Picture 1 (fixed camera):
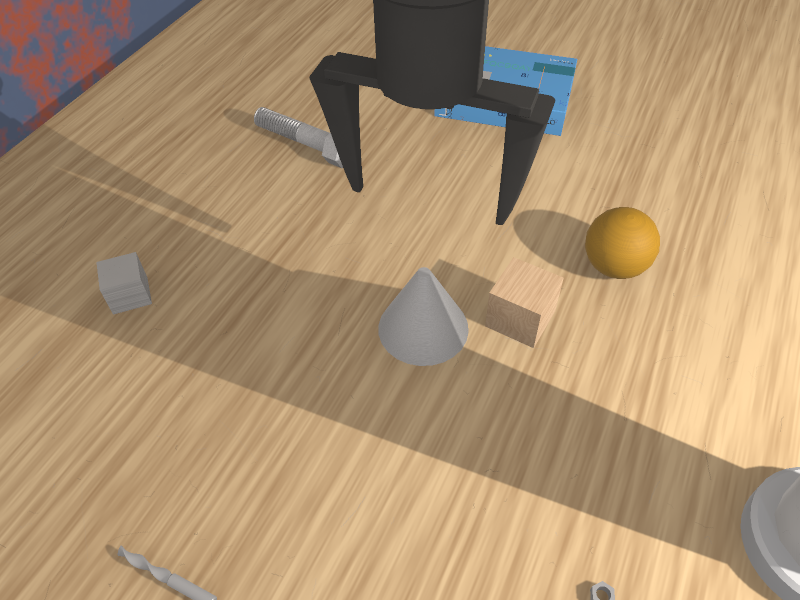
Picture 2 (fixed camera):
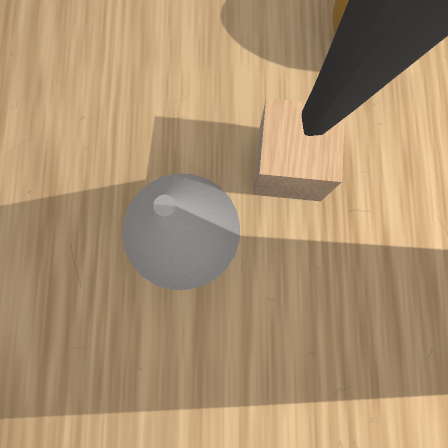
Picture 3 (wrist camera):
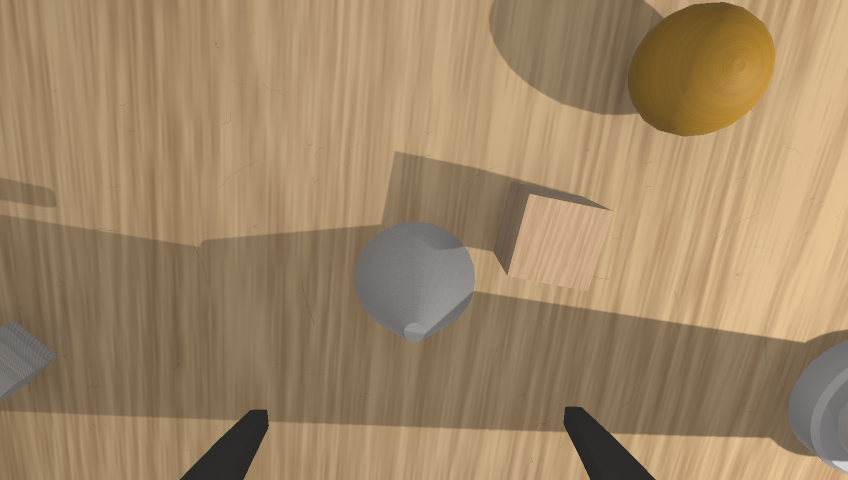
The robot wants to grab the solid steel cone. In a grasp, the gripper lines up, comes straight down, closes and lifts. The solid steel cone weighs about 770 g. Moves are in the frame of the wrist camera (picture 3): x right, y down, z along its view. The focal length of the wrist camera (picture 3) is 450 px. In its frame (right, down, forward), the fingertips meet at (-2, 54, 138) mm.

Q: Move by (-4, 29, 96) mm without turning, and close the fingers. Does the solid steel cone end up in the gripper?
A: No.
